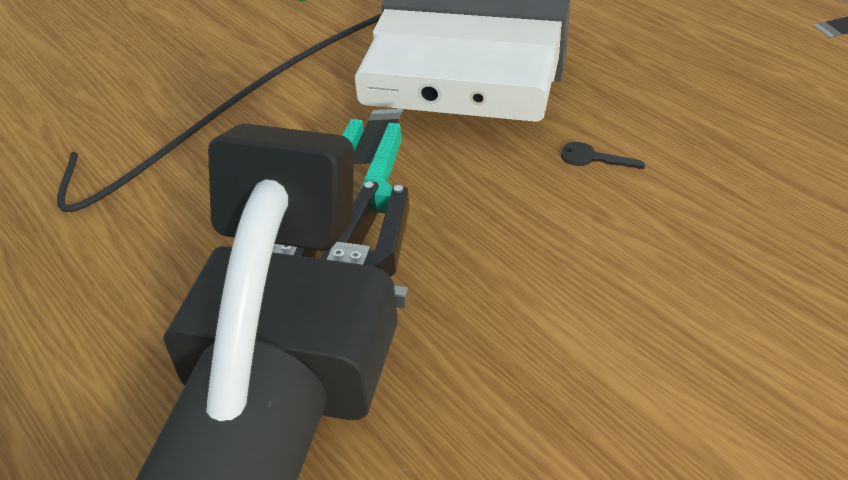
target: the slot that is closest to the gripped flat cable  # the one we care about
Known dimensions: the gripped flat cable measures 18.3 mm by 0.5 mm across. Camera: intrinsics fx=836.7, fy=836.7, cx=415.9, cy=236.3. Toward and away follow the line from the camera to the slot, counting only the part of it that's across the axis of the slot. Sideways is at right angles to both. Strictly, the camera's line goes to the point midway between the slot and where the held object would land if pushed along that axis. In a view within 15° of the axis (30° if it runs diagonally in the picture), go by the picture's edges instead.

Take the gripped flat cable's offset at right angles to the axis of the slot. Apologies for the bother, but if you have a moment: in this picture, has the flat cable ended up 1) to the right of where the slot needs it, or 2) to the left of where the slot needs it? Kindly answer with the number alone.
1
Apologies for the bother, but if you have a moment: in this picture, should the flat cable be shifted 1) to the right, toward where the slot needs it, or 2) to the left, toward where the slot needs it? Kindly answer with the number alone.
2
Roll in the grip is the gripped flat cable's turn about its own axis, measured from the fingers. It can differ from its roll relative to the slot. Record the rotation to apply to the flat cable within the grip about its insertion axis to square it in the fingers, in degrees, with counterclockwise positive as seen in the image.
-10°
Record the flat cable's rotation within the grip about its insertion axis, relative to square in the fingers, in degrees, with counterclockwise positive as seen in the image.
+10°
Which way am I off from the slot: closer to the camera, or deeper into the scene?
Closer to the camera.
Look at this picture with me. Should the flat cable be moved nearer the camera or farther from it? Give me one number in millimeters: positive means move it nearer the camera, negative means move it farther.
-3.3 mm
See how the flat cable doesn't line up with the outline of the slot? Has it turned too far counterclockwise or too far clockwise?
counterclockwise
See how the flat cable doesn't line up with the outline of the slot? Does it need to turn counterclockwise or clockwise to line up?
clockwise
